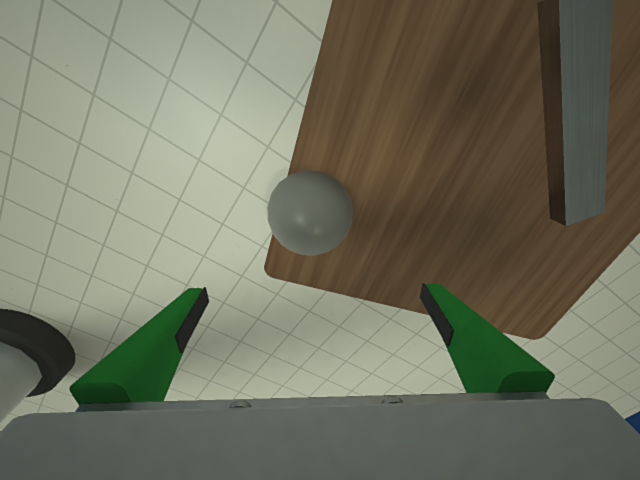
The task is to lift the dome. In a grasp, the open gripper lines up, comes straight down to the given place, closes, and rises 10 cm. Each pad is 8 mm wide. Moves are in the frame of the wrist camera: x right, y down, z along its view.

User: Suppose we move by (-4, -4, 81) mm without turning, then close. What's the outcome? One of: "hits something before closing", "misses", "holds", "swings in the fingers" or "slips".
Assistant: misses
